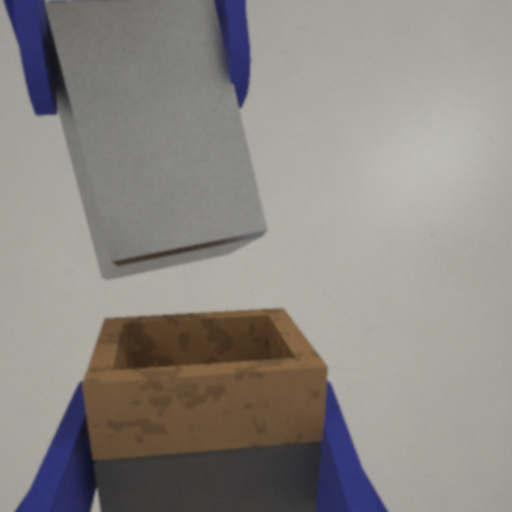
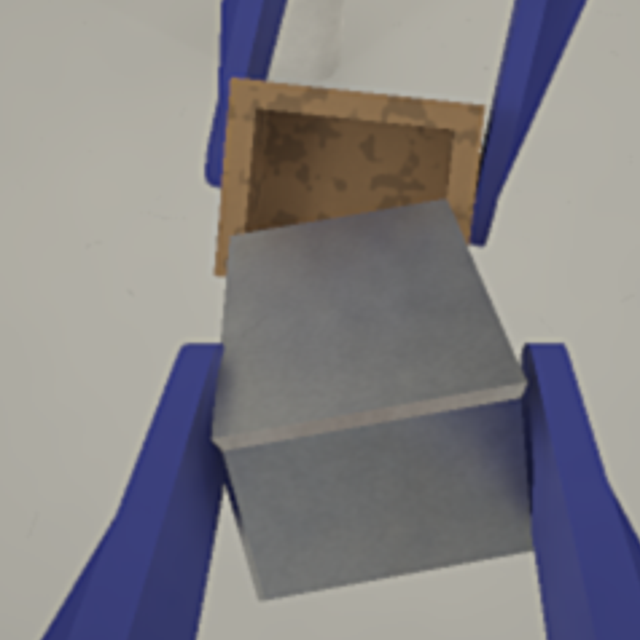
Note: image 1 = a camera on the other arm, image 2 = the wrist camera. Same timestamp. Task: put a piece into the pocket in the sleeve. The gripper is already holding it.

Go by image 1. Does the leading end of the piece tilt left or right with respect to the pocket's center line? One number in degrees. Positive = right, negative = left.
11
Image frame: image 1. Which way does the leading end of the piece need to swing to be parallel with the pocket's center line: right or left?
left
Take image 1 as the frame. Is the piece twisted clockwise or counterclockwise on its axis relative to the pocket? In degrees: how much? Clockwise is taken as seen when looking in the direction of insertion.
counterclockwise, 15°
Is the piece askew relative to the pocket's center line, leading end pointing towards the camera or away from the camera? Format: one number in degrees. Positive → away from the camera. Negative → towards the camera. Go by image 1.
-18
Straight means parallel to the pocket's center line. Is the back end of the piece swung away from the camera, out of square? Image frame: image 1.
Yes
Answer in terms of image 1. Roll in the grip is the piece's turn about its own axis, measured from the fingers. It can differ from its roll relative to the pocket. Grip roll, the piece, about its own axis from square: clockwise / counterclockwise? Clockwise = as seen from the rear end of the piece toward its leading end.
counterclockwise
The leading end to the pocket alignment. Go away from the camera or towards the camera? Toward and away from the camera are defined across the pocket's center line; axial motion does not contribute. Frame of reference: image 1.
towards
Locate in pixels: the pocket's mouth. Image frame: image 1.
(200, 339)
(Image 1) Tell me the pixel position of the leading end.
(180, 259)
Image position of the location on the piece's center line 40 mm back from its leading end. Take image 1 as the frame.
(127, 43)
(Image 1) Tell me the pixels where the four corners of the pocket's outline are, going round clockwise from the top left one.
(123, 323), (268, 314), (295, 357), (112, 370)
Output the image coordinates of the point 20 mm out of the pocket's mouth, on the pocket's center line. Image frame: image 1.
(195, 223)
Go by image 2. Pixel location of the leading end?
(350, 282)
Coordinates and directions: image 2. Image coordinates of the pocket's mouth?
(347, 192)
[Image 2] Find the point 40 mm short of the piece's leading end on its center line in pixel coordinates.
(384, 490)
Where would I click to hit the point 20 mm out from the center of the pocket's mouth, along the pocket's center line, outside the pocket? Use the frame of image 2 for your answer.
(334, 202)
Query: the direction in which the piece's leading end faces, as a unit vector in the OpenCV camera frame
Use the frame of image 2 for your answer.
[-0.10, -0.45, 0.89]
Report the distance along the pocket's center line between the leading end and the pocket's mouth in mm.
11.8 mm
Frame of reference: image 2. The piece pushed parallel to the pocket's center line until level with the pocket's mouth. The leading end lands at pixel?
(356, 269)
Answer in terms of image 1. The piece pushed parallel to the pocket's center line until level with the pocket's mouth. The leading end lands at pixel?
(183, 319)
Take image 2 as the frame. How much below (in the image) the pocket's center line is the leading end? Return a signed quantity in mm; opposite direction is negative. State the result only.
11.3
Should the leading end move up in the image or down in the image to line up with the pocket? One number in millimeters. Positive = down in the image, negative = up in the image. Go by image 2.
-11.3
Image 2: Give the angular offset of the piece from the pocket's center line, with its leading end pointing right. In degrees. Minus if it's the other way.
-8
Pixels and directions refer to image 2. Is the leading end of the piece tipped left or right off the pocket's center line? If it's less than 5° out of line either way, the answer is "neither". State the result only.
left
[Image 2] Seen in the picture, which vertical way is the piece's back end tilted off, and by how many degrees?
Down, 19°
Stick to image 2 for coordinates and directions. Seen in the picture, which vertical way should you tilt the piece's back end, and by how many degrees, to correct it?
Up, 19°
